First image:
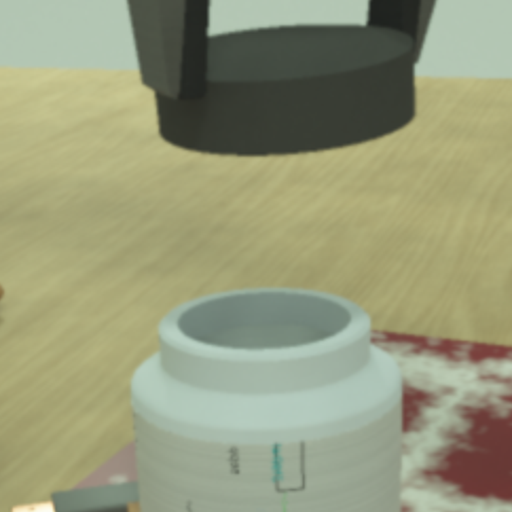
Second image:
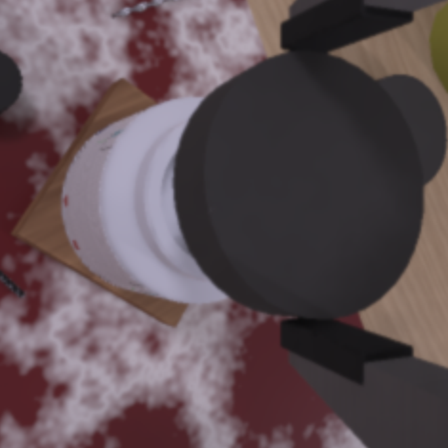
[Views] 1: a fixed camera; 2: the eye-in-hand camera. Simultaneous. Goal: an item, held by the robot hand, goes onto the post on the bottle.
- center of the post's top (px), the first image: (264, 319)
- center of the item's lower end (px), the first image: (287, 120)
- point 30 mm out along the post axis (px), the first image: (259, 199)
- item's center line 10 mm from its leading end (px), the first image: (283, 76)
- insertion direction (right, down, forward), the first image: [0.03, 0.90, 0.43]
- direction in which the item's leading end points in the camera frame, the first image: [0.07, 0.88, 0.48]
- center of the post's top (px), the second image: (225, 197)
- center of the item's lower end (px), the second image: (286, 190)
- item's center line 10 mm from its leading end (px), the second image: (310, 185)
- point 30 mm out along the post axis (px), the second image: (277, 193)
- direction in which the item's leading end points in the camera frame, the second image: [-0.52, 0.12, 0.85]
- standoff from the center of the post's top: 49.9 mm
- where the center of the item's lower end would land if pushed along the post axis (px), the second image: (196, 198)
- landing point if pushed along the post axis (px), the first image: (293, 328)
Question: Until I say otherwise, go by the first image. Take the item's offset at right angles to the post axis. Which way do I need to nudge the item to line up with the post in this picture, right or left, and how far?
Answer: Left, 7.1 mm
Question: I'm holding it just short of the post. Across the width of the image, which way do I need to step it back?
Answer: To the left.
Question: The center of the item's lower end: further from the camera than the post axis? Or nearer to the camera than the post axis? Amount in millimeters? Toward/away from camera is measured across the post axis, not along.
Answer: 7.2 mm nearer
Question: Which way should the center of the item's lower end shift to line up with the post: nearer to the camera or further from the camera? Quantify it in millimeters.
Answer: 7.2 mm further
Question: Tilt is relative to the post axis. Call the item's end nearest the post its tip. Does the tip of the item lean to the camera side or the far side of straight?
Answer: It leans to the far side, by 3°.
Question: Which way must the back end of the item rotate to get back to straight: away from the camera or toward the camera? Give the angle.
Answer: Away from the camera, 3°
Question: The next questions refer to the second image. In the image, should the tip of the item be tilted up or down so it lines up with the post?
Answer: up
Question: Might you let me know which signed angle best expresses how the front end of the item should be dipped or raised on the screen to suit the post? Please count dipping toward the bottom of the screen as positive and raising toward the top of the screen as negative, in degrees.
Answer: -4°
